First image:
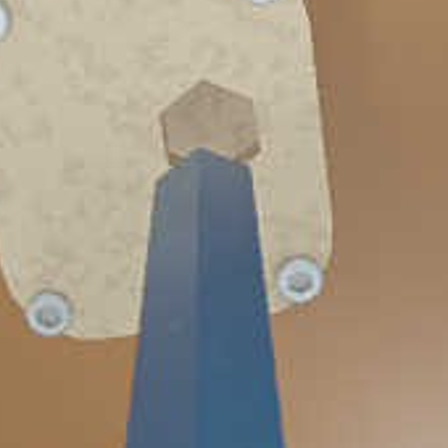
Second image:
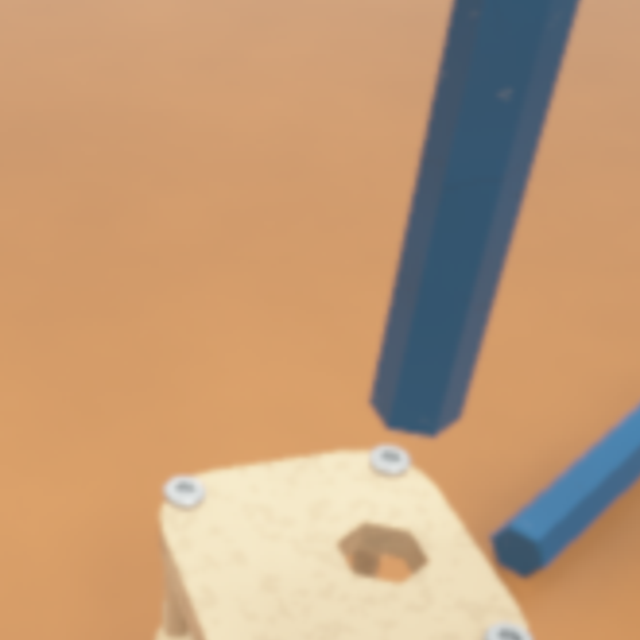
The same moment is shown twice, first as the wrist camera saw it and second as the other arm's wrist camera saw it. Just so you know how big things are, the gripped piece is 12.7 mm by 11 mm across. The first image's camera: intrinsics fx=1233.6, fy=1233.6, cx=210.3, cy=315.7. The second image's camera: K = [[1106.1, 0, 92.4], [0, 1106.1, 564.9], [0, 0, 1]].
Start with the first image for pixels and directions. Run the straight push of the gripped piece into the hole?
Yes. It's lined up and straight, so push it straight in.
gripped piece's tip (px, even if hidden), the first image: (207, 198)
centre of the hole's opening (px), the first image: (210, 132)
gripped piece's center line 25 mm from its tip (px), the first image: (207, 282)
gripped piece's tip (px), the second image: (413, 413)
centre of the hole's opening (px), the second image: (382, 552)
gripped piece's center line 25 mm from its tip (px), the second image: (454, 249)
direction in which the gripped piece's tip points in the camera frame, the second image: [0.00, 0.71, 0.70]
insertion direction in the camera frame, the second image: [0.01, 0.71, 0.70]
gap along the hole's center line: 26.9 mm
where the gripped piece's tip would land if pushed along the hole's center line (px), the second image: (380, 552)
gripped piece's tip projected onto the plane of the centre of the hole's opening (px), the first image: (207, 133)
